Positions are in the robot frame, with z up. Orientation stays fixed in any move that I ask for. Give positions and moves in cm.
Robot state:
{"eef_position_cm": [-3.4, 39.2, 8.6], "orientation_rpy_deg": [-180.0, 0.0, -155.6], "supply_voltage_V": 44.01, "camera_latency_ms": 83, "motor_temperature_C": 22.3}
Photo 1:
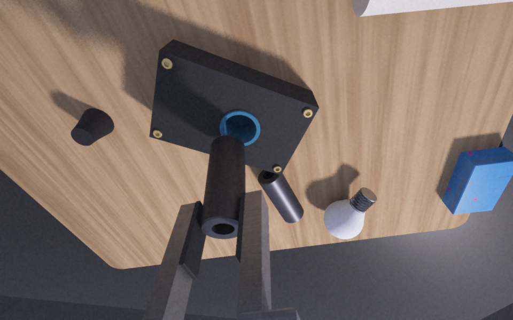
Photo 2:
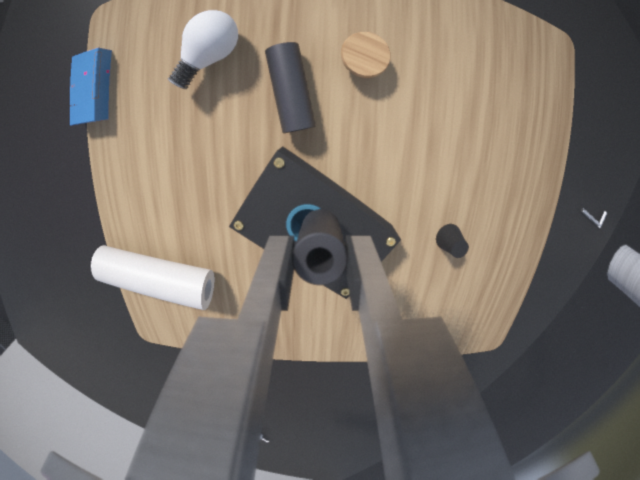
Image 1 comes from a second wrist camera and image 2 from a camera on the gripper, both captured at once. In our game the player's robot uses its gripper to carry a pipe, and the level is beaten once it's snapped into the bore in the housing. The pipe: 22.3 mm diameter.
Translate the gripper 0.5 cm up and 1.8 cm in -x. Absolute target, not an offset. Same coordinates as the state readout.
[-5.2, 39.2, 9.1]
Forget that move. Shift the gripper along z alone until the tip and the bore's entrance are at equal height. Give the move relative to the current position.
[0.0, 0.0, -1.3]
